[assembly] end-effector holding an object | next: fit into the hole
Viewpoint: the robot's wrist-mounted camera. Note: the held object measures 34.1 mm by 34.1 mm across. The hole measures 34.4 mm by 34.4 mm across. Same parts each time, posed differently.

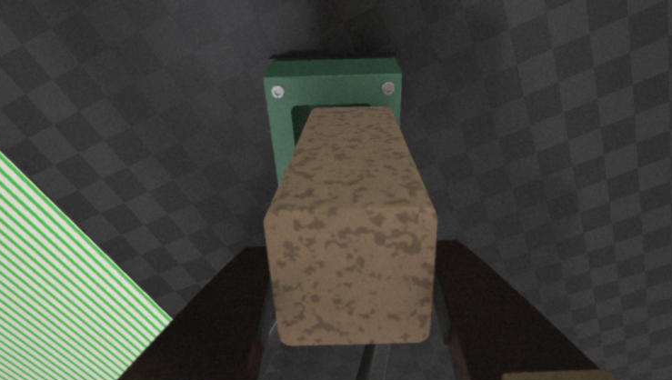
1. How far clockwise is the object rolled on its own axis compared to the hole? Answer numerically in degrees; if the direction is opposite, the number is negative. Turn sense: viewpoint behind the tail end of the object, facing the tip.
0.0

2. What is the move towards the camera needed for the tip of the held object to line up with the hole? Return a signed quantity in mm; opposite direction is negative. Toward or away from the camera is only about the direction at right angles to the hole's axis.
0

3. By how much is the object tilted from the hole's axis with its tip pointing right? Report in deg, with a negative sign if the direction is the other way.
1.2

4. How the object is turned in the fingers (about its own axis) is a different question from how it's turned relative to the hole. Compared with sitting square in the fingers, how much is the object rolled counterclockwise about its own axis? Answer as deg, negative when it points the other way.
-0.1

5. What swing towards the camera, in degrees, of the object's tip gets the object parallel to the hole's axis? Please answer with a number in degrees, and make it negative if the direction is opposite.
8.4

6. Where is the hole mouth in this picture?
(333, 142)

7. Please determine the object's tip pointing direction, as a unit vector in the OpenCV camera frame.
[-0.01, -0.43, 0.90]

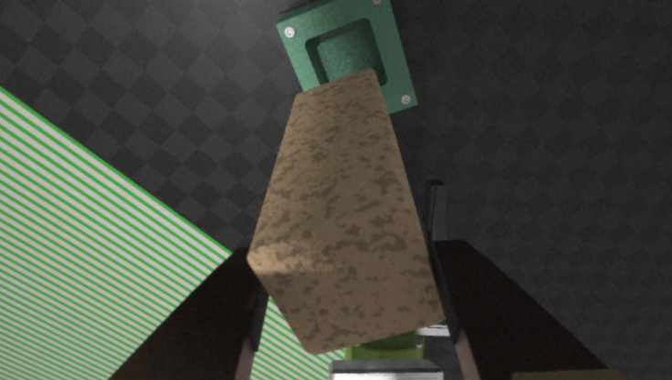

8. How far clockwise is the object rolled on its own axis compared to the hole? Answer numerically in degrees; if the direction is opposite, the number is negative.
0.1

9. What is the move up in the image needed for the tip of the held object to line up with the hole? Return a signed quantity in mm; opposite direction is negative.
10

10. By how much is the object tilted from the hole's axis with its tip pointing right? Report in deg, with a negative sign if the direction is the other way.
0.0

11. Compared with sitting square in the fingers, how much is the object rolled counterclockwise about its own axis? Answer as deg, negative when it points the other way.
18.0

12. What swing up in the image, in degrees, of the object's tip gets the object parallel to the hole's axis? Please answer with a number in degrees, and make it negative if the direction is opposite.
0.0

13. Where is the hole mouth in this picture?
(347, 63)

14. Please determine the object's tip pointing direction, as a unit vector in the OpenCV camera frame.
[-0.03, -0.55, 0.83]

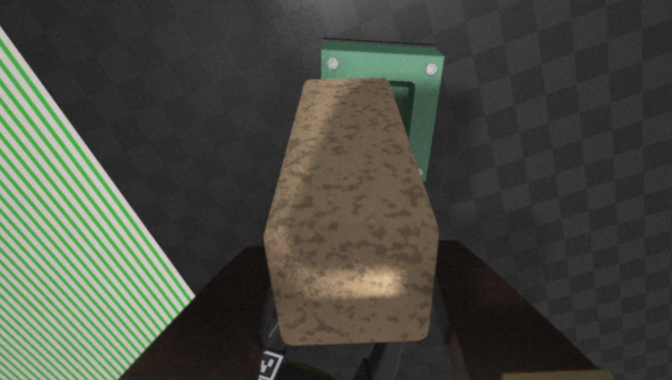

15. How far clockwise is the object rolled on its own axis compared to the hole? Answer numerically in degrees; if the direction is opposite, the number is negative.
-4.3

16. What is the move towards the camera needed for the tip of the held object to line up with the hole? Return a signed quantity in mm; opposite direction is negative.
-8

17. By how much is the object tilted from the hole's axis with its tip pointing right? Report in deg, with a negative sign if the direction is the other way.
-1.0

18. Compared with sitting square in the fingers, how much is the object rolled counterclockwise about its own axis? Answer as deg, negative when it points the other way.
0.0

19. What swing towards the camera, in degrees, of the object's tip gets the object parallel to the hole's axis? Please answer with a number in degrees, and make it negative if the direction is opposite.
-3.4

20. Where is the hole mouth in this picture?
(376, 116)

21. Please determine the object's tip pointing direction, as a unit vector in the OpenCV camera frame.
[-0.03, -0.55, 0.83]

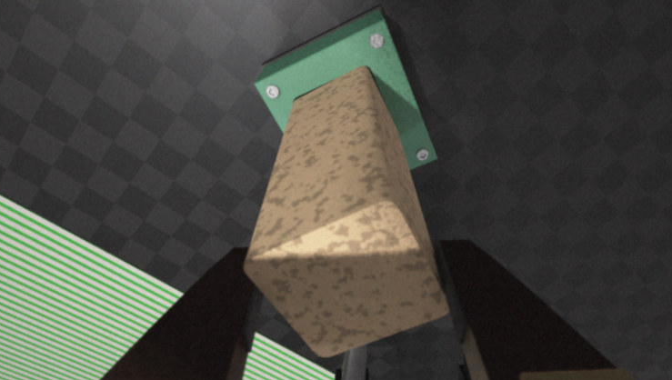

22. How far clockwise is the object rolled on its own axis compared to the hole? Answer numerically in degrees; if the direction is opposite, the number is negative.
-2.1

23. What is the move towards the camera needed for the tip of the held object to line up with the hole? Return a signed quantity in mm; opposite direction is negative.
0

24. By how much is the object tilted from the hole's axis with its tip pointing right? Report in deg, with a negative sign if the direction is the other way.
0.0

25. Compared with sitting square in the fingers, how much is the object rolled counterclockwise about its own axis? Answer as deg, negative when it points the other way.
25.4

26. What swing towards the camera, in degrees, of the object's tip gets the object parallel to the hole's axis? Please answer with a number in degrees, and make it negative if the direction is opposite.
0.0

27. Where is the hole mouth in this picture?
(346, 120)

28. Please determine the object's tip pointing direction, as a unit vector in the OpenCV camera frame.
[-0.03, -0.55, 0.83]

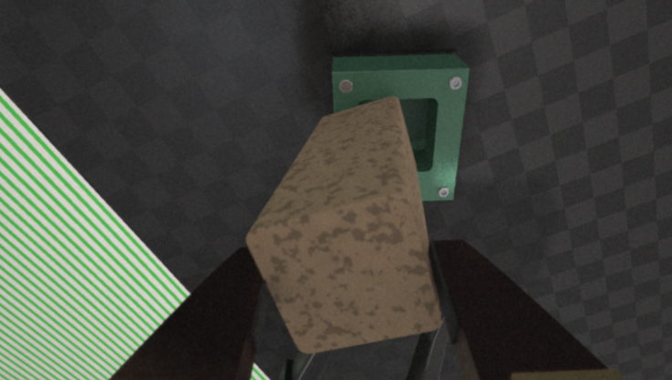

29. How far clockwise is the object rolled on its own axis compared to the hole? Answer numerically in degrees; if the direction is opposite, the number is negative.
-16.4

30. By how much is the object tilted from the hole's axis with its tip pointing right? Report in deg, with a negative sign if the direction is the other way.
4.1

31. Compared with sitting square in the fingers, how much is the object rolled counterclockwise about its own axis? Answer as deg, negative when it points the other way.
16.1

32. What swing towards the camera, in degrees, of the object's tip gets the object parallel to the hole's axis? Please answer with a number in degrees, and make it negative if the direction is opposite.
8.2

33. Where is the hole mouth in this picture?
(396, 137)

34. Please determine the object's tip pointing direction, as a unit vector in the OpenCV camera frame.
[0.07, -0.44, 0.89]

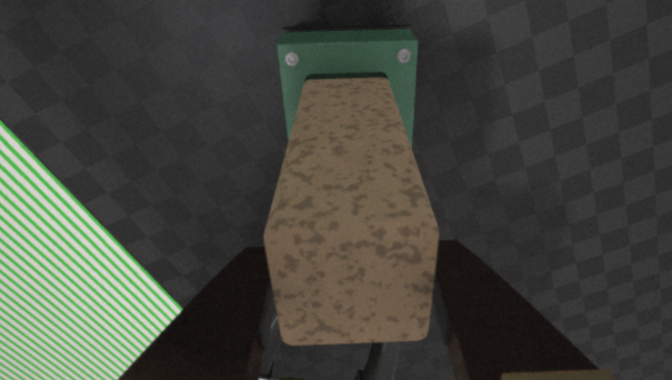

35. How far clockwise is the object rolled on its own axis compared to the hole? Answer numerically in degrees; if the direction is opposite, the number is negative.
0.0

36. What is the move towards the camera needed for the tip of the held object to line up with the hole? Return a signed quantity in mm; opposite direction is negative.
0

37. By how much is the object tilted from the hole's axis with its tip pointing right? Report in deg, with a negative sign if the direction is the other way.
0.0

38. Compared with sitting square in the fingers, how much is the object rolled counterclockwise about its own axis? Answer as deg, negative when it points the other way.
0.0

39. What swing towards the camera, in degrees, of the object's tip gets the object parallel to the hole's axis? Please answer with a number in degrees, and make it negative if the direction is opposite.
0.0

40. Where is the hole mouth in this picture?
(347, 113)

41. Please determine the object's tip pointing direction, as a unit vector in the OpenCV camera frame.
[-0.03, -0.55, 0.83]

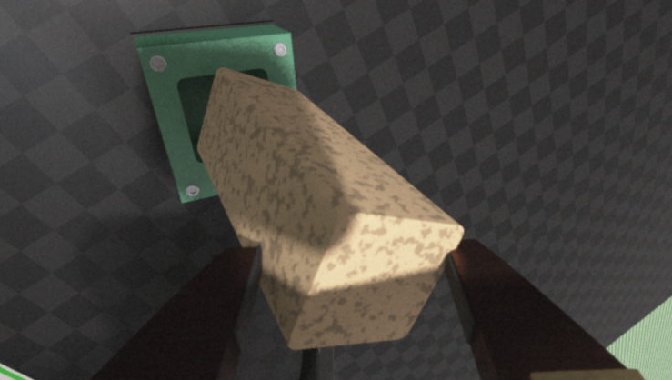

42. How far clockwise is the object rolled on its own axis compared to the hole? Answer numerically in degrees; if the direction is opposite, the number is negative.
24.6

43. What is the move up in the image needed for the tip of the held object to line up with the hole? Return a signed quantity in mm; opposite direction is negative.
0

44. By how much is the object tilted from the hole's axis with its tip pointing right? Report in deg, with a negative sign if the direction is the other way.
-1.7

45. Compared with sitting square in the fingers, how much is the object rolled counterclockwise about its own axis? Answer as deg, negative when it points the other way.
-25.9

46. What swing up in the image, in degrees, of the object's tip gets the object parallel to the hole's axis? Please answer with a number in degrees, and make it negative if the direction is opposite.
-3.1

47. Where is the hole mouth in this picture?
(231, 116)

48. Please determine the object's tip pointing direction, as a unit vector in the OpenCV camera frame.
[-0.46, -0.52, 0.72]

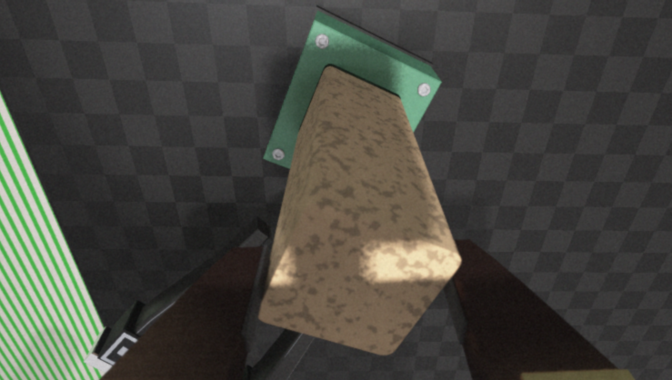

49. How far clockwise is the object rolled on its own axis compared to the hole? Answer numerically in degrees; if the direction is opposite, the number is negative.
0.0

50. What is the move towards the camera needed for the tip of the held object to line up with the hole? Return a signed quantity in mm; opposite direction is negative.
0

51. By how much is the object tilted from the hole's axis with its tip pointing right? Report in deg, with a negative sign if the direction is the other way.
0.1

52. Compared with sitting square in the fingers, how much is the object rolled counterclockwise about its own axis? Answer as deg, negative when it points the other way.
-25.9

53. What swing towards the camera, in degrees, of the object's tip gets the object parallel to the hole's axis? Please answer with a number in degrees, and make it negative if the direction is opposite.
0.1

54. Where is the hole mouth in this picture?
(348, 116)

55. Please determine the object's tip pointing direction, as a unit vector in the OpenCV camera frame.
[-0.03, -0.55, 0.83]
